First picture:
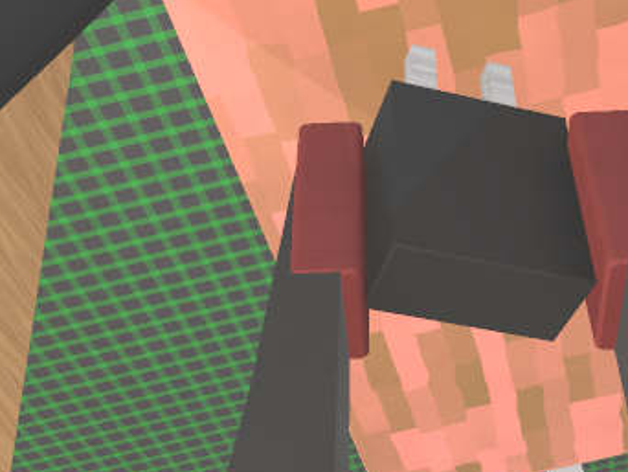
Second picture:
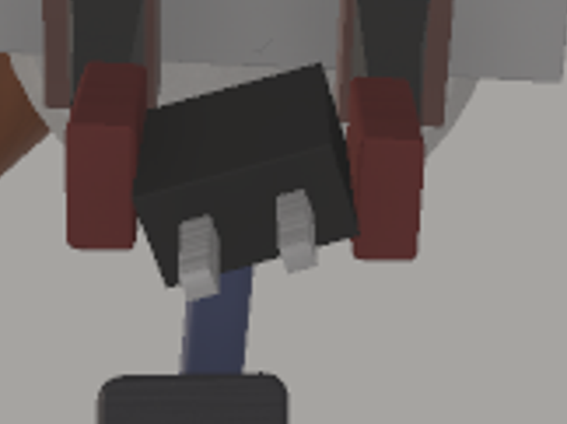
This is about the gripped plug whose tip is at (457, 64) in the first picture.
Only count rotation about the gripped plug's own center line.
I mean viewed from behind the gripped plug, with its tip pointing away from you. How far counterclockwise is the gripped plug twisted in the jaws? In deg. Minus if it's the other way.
-19
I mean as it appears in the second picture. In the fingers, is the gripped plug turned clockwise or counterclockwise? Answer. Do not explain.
Counterclockwise
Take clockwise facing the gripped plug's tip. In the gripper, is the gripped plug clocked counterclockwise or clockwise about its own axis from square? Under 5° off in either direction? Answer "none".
Counterclockwise
